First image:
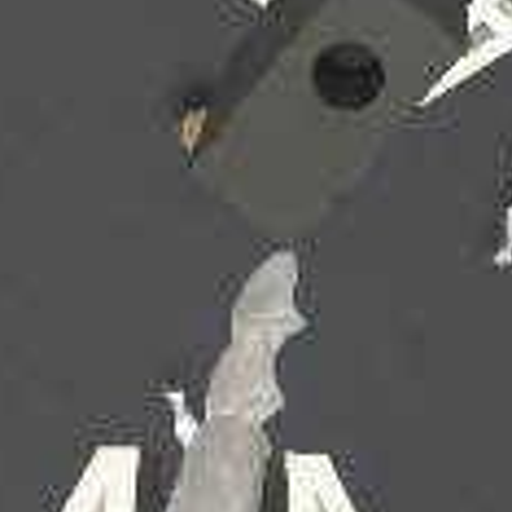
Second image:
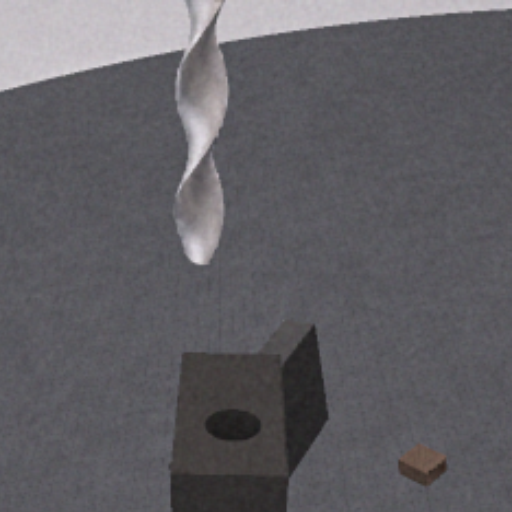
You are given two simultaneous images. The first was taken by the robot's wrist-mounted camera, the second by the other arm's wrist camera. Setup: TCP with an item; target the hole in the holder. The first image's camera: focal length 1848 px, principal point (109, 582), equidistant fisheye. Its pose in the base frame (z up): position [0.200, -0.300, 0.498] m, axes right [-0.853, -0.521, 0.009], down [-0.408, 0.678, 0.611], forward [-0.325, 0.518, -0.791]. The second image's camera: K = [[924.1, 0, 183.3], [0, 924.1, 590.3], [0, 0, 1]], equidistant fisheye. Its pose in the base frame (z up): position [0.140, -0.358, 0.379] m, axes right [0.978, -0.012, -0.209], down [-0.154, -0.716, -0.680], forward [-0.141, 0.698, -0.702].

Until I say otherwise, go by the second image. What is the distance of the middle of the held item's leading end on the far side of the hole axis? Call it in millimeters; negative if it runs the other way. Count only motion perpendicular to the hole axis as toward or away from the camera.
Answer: 18.1
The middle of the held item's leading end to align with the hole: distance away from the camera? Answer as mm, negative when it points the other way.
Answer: -18.1
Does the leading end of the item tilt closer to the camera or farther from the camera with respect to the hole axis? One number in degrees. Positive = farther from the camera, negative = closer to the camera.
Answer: 0
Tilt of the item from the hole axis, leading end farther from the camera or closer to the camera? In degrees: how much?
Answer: 0°
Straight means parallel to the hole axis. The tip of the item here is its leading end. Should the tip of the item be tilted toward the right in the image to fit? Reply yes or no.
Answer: yes
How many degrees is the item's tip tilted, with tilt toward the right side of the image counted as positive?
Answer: -2°
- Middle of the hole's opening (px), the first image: (347, 76)
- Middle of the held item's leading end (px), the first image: (279, 281)
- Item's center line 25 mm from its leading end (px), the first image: (251, 376)
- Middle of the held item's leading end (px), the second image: (197, 255)
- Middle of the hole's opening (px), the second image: (233, 424)
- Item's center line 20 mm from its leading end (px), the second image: (200, 132)
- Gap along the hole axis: 19.5 mm
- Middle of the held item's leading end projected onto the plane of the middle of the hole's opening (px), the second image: (198, 363)
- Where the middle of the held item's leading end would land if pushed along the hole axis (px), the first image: (293, 217)
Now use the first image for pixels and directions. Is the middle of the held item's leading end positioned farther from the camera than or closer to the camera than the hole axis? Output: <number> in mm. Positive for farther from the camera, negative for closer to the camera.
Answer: 18.6
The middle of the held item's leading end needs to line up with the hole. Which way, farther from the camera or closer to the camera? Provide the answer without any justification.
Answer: Closer
